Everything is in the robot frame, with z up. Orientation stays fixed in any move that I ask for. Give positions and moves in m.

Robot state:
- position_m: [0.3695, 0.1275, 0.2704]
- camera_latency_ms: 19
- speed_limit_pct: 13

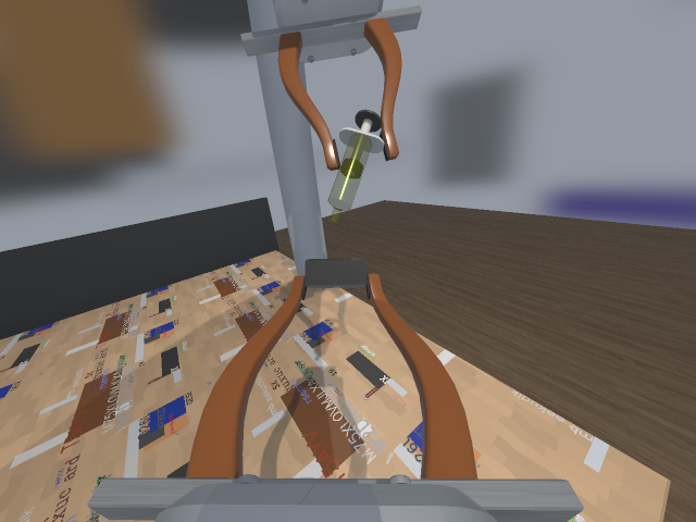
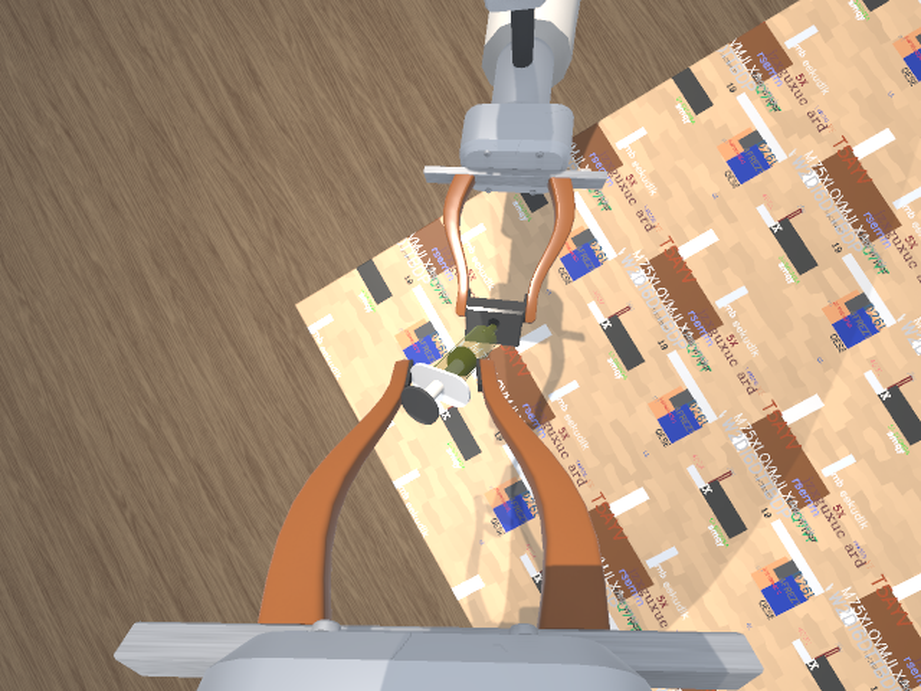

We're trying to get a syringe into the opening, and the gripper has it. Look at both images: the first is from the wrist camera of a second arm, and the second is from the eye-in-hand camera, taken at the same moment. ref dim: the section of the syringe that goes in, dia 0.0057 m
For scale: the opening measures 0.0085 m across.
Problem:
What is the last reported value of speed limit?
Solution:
13%
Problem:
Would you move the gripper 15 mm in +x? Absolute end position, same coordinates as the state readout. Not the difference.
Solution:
[0.3845, 0.1275, 0.2704]
